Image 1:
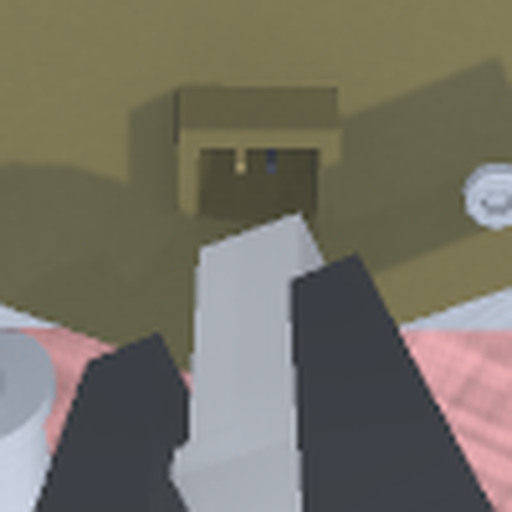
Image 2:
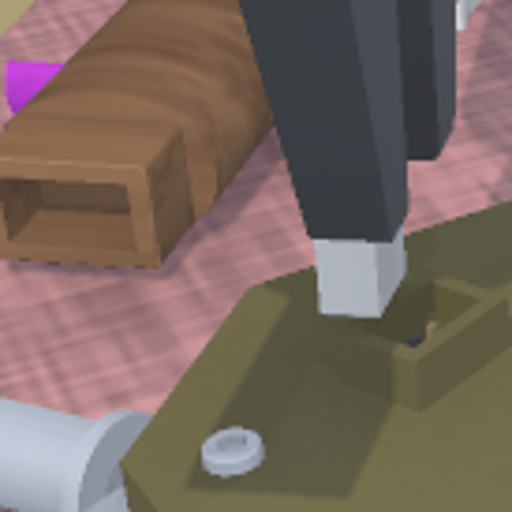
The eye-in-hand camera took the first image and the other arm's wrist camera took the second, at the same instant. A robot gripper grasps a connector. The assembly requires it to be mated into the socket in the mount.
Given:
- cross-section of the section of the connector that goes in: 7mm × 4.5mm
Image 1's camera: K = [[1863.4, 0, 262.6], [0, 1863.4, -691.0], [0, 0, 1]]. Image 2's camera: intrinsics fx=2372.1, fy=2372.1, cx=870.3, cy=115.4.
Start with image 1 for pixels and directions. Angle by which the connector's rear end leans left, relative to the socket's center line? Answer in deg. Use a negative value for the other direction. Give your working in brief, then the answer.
Leading end at [263, 255]
10 mm back along its center line: [261, 377]
If it were straight, that would be at [270, 377]
The difference has a component of 8.5 px left
At about 16.86 px/mm, that's 8.5 / 16.86 = 0.5 mm
Its rear end leans asin(0.5 / 10) = 3° that way, so its leading end points right
Answer: 3
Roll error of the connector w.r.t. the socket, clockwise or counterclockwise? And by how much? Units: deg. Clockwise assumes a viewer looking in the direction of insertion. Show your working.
Across its leading end, its midline runs from [213, 273] to [313, 237]
Matched to the socket, that would run from [208, 252] to [317, 257]
So it's rolled about 26° counterclockwise
Answer: Counterclockwise, 26°
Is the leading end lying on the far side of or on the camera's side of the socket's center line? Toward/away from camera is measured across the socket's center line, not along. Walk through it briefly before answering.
Image 1: leading end at [263, 255], socket at [257, 184]
Image 2: leading end at [364, 295], socket at [421, 314]
Let g be the gap along the axis, d the offset away from image 1's camera, and s the offset to the right in image 1
s ≈ 0.1 mm
In image 1 it looks 4.2 mm out along the axis: 0.62 g + 0.78 d = 4.2
In image 2 it looks -4.0 mm across the axis (right is positive): -0.78 d - 0.62 s = -4.0
Solving: g = 0.4 mm, d = 5.0 mm
Answer: Far side
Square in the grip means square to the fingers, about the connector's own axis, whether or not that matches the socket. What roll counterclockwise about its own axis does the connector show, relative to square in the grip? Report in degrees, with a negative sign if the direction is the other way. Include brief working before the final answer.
Across its leading end, its midline runs from [213, 273] to [313, 237]
Square in the fingers, that would run from [213, 273] to [313, 237]
So it's rolled about 0°
Answer: 0
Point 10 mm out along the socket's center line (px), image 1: [264, 300]
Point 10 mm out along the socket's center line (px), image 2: [408, 196]
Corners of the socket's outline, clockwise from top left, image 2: [359, 328], [428, 281], [482, 300], [413, 348]
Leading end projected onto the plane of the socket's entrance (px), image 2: [364, 299]
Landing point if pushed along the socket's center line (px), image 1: [262, 251]
